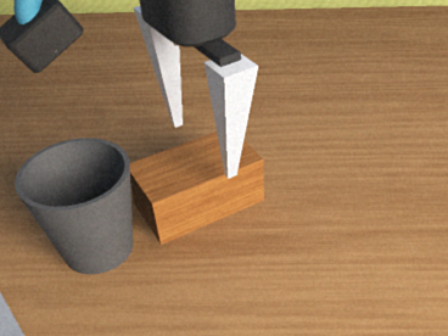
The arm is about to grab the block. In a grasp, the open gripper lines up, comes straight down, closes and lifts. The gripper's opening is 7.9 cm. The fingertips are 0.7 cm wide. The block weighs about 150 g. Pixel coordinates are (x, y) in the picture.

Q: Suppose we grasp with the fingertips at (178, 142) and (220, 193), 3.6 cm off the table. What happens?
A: It's held firmly, and lifts cleanly.
